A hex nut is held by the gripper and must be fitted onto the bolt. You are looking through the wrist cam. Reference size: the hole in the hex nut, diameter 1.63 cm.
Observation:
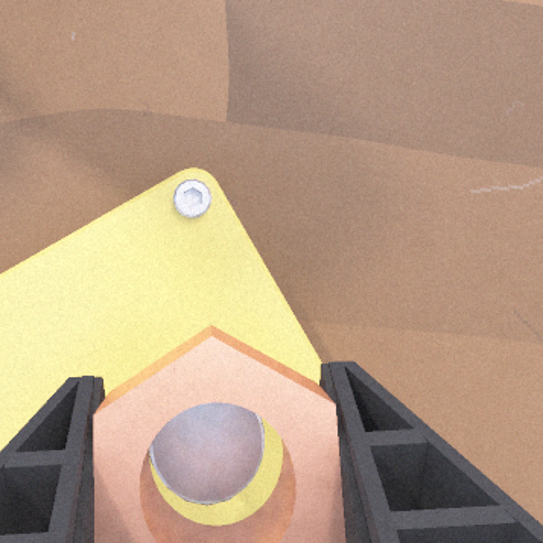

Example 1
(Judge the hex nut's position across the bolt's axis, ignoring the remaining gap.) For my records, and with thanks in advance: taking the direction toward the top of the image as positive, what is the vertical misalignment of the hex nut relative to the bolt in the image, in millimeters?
+1 mm

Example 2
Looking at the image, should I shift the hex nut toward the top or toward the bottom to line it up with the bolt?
Shift it toward the bottom of the image.

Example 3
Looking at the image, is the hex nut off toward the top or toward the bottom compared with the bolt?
It's off toward the top of the image.

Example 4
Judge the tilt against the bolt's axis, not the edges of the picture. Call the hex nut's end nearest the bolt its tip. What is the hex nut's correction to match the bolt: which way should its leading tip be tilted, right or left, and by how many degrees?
Left, 2.2 degrees

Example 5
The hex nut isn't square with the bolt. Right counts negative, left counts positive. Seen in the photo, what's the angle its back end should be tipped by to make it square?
-2.2°

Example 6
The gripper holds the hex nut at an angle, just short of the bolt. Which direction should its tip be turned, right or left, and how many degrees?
Left, 2.2 degrees

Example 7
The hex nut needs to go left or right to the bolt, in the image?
Left

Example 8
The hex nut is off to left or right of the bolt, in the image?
Right

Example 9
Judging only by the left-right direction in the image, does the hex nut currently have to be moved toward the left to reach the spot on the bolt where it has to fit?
Yes
